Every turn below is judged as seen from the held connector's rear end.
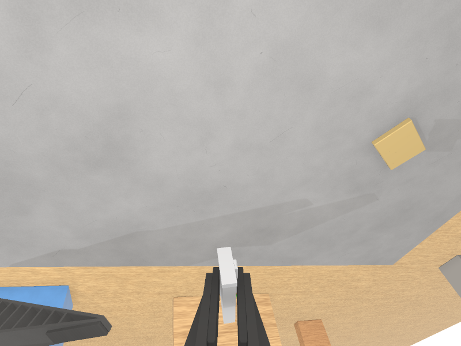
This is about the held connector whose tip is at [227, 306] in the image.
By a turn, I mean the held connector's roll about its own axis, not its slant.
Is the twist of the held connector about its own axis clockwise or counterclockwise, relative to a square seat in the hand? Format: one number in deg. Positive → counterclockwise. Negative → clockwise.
8
